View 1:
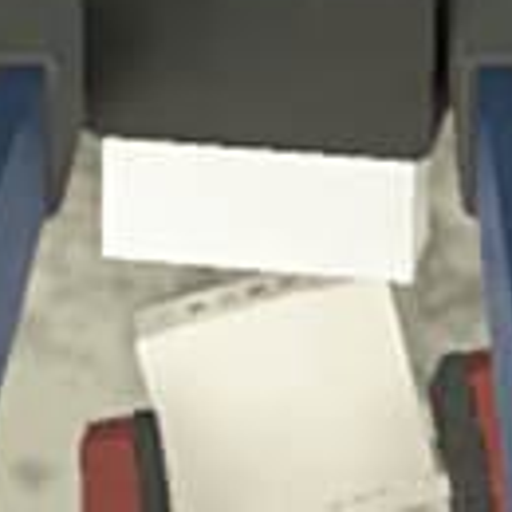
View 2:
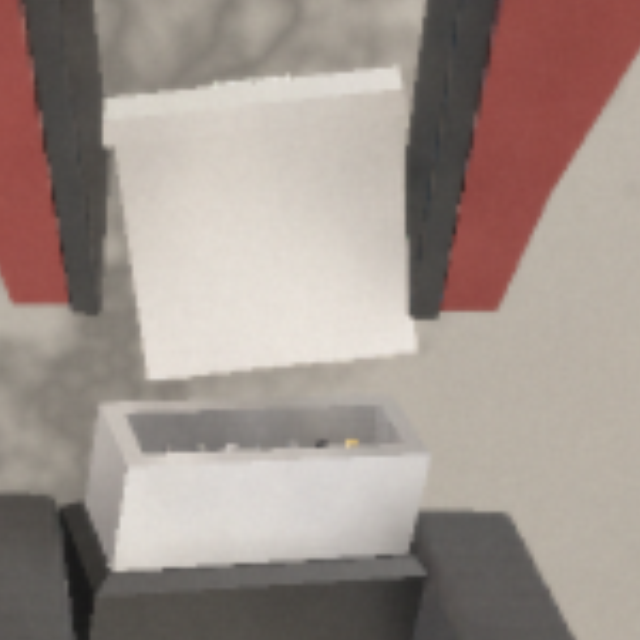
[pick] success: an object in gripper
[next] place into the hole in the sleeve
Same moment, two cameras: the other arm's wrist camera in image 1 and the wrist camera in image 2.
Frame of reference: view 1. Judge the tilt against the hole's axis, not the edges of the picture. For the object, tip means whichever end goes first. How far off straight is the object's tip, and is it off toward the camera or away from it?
7°, toward the camera
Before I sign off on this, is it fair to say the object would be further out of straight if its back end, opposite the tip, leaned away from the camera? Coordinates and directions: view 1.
Yes
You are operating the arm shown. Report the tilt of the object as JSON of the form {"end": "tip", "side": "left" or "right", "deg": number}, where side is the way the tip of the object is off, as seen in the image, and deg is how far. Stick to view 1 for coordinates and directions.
{"end": "tip", "side": "left", "deg": 15}
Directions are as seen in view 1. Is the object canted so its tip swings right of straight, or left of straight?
Left
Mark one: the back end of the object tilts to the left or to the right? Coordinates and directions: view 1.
right
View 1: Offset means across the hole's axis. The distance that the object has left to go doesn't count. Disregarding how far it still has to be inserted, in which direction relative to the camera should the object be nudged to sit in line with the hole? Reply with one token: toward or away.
toward
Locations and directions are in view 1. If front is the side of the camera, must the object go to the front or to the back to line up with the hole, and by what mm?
To the front, 3.1 mm.
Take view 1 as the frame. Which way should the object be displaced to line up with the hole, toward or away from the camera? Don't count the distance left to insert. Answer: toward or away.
toward
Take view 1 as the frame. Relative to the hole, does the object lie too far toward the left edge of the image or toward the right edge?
It lies too far toward the left edge.
